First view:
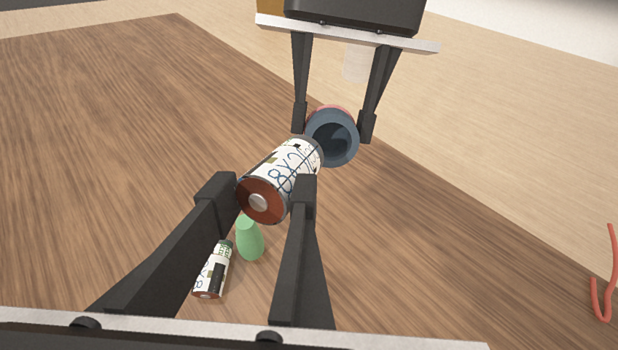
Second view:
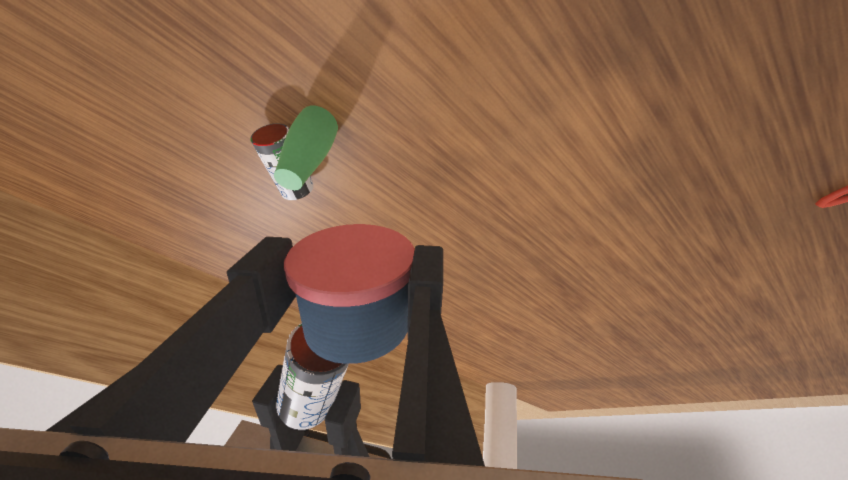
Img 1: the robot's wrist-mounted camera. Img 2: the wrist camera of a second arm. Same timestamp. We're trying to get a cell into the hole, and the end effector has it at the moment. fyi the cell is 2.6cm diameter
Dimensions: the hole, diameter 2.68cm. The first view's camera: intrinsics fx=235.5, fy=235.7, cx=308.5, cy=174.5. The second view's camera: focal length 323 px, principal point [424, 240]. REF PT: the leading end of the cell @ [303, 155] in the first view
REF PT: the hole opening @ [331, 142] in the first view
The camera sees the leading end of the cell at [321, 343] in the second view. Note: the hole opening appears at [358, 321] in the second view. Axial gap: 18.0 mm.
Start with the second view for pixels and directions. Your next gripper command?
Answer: Tilt the cell's back end 15° right and 13° towards the camera, pivoting on its tip. Shift the cell 14.3 mm right and 10.5 mm towards the camera. Then slide it straight in.
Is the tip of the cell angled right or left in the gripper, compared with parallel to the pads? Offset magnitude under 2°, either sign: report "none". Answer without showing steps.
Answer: right
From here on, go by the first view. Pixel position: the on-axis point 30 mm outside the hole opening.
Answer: [334, 160]
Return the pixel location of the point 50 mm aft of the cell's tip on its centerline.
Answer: [259, 201]
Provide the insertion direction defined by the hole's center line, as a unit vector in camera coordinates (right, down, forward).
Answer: [0.03, -0.44, 0.90]
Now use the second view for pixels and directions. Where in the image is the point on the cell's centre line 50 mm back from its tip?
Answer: [305, 401]
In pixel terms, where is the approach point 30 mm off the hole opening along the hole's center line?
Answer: [363, 376]
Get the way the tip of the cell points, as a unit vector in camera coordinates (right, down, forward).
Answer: [0.34, -0.74, -0.57]
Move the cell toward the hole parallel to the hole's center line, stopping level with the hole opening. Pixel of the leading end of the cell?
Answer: [315, 309]
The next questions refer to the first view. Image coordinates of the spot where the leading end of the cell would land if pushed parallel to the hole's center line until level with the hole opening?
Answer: [304, 145]
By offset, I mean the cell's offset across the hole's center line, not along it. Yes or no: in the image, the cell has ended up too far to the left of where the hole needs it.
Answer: Yes
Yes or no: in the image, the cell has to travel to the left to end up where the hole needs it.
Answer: No
